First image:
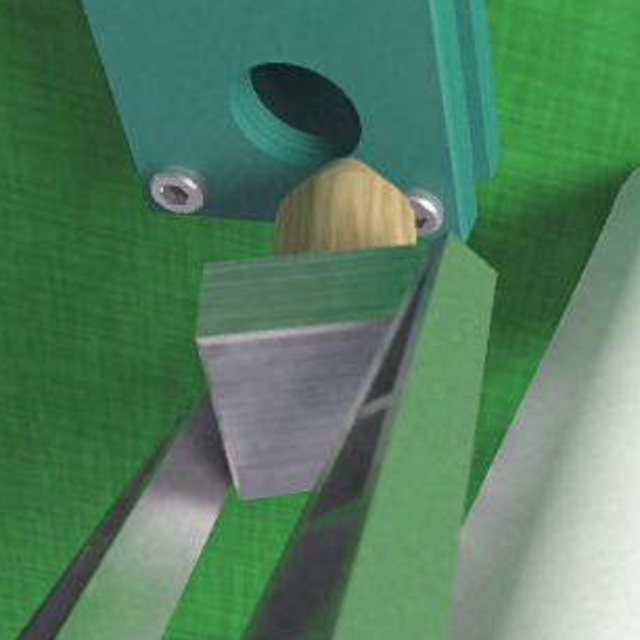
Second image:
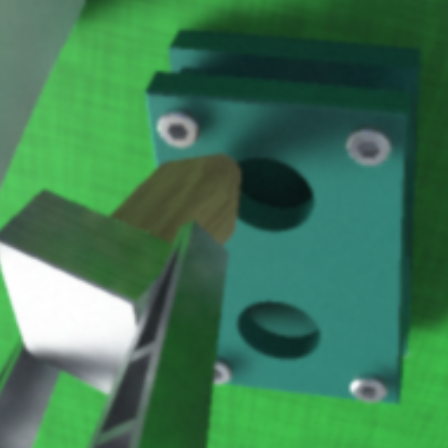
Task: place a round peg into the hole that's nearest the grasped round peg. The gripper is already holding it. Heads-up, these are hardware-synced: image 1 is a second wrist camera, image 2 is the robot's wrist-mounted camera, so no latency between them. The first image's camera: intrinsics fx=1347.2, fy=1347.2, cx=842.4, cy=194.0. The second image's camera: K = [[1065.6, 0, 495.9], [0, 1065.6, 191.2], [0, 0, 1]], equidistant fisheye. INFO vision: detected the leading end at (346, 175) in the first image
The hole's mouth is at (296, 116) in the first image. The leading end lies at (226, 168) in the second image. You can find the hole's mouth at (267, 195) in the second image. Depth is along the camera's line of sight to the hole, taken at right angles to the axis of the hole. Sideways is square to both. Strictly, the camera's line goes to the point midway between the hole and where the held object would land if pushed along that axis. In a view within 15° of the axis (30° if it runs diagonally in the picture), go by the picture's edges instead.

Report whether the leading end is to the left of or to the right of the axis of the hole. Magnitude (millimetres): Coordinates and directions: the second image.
Left, 7.6 mm
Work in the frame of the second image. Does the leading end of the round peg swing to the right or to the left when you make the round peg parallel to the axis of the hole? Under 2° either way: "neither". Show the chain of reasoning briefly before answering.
Leading end at (226, 168)
30 mm back along its center line: (111, 291)
If it were straight, that would be at (173, 306)
The difference has a component of 64.7 px to the left
At about 7.2 px/mm, that's 64.7 / 7.2 = 9.0 mm
Its tail end leans asin(9.0 / 30) = 17° that way, so its leading end points to the right
Answer: Left
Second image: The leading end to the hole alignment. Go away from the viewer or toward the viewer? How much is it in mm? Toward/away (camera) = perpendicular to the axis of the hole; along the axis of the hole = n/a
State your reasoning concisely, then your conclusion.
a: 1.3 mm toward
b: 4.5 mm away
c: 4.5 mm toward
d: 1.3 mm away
The second image: leading end at (226, 168), hole at (267, 195)
The first image: leading end at (346, 175), hole at (296, 116)
Let g be the gap along the axis, d the offset away from the second image's camera, and s the offset to the right in the second image
s ≈ -7.6 mm
In the second image it looks -2.0 mm out along the axis: 0.68 g + 0.73 d + 0.02 s = -2.0
In the first image it looks 3.4 mm out along the axis: 0.69 g - 0.7 d + 0.16 s = 3.4
Solving: g = 2.1 mm, d = -4.5 mm
Answer: b
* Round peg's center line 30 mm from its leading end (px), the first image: (346, 350)
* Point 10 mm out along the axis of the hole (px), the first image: (264, 168)
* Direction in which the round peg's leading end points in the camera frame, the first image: [-0.27, -0.63, 0.73]
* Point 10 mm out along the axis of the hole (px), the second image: (253, 237)
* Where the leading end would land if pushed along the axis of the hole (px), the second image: (229, 159)
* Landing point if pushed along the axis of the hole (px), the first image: (352, 164)
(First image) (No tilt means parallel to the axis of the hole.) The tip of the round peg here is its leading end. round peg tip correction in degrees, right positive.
16
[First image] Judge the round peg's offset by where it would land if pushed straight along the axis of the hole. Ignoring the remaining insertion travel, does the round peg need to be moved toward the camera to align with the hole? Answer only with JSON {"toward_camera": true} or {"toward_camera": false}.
{"toward_camera": true}
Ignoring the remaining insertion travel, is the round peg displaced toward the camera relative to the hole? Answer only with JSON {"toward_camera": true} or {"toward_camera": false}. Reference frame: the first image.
{"toward_camera": false}
